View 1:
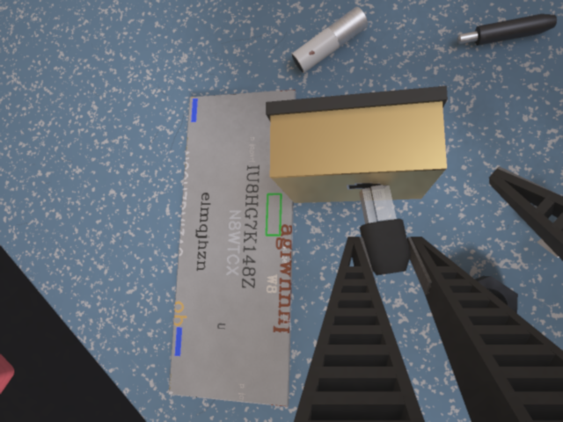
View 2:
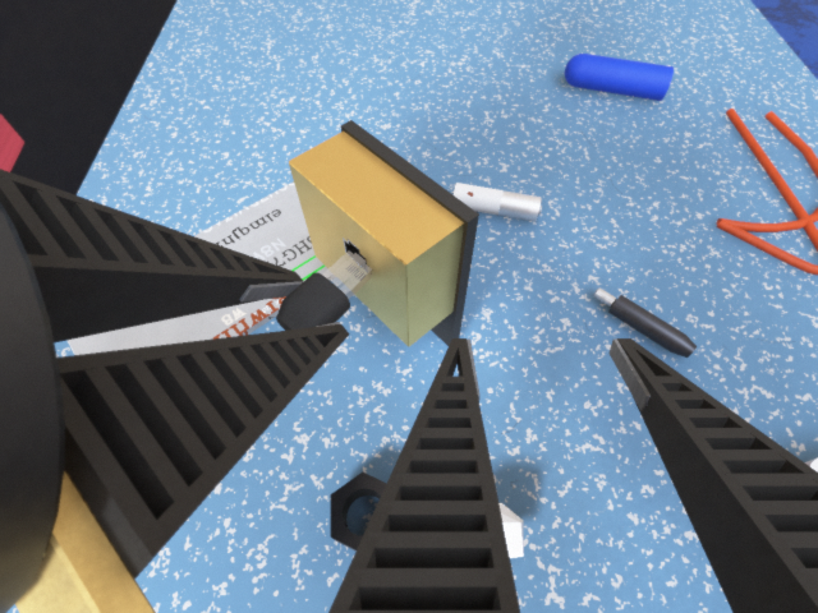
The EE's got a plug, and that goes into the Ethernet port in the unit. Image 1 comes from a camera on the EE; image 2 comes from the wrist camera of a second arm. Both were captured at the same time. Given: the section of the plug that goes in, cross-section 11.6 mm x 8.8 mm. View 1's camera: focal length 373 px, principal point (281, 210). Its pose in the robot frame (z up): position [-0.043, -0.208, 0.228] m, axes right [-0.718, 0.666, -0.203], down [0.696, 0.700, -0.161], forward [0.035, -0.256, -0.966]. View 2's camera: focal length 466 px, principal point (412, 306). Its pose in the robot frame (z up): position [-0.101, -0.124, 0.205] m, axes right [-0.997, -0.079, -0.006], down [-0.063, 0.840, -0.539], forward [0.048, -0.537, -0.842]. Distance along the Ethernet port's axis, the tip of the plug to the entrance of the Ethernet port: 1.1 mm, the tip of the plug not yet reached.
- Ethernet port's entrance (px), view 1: (363, 186)
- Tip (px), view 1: (373, 188)
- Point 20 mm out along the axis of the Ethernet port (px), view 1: (364, 232)
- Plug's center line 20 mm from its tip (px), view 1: (383, 234)
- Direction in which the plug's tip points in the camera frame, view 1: [-0.15, -0.97, 0.19]
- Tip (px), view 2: (360, 263)
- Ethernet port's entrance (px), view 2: (355, 255)
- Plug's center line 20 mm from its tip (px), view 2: (322, 299)
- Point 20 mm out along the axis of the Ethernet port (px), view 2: (312, 284)
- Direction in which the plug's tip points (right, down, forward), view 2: [0.62, -0.66, 0.41]
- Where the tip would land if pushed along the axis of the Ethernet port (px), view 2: (362, 262)
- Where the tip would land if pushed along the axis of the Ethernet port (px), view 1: (373, 186)

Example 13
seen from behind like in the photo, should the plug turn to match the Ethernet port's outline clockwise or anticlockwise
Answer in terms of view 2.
anticlockwise

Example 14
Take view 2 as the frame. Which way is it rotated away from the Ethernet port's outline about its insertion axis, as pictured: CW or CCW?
CW

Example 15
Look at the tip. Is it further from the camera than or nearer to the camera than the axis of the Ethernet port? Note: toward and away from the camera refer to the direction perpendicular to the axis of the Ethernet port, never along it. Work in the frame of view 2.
Nearer

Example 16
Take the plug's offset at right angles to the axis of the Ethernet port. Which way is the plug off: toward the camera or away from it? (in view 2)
Toward the camera, 2.3 mm.

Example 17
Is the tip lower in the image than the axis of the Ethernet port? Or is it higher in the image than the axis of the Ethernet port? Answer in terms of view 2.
Lower

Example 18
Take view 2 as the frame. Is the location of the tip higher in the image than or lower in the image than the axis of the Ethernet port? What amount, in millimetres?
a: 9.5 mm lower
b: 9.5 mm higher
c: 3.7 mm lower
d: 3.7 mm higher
c

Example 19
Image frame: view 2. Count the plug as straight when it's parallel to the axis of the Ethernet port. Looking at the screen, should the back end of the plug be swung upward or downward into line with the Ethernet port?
upward

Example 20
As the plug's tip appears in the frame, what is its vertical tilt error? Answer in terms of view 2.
Tip tilted up

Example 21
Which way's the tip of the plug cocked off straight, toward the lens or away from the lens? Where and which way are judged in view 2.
Away

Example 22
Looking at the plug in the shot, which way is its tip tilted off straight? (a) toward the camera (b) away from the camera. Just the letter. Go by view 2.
b
